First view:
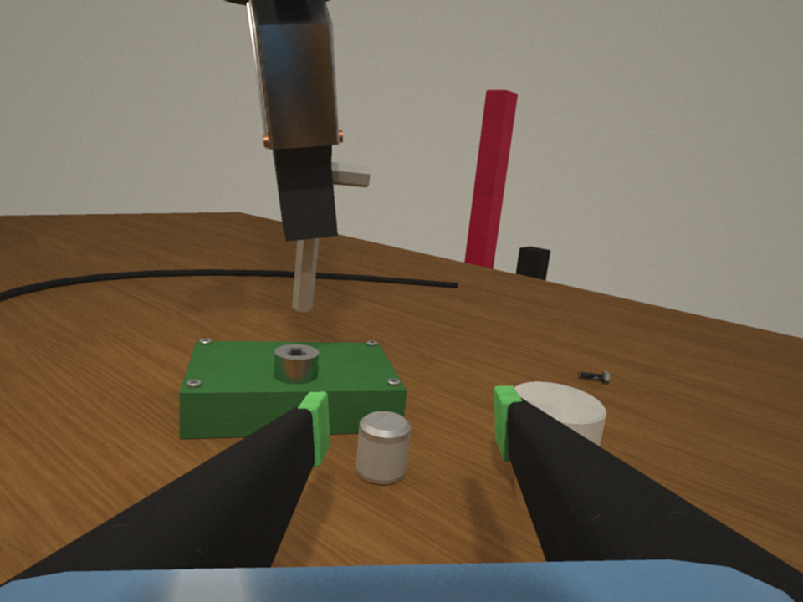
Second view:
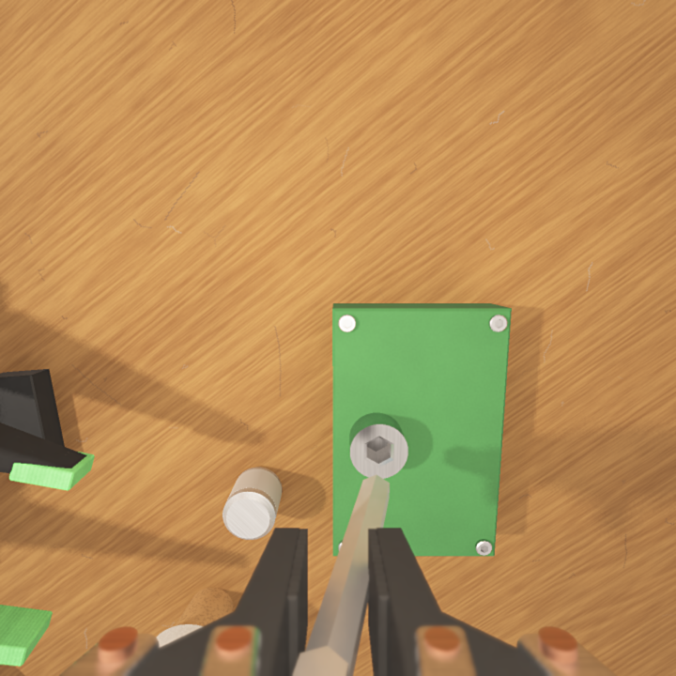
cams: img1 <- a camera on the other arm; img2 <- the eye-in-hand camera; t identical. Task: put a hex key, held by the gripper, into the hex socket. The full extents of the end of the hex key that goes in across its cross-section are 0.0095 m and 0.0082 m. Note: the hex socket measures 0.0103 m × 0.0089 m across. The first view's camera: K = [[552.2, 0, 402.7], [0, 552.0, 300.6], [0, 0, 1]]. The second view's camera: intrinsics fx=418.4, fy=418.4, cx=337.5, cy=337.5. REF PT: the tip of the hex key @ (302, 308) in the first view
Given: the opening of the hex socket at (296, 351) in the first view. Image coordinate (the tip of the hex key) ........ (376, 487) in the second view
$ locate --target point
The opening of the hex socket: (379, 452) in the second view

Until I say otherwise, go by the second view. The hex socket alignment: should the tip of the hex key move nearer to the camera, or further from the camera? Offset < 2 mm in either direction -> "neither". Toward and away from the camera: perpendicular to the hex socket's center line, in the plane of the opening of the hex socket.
neither
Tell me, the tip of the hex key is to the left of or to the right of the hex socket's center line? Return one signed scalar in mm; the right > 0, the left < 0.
-3.2
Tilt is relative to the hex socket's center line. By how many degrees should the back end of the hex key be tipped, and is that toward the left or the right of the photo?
13°, toward the right.
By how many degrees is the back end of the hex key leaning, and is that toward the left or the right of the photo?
13°, toward the left.
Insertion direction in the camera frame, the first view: [-0.10, 0.96, 0.25]
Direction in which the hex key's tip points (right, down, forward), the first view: [-0.16, 0.88, 0.45]
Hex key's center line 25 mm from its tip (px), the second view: (362, 538)
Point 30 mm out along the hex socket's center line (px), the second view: (388, 496)
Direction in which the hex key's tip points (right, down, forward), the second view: [0.23, -0.17, 0.96]
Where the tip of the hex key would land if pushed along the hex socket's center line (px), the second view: (370, 454)
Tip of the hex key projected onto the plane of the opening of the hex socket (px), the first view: (299, 354)
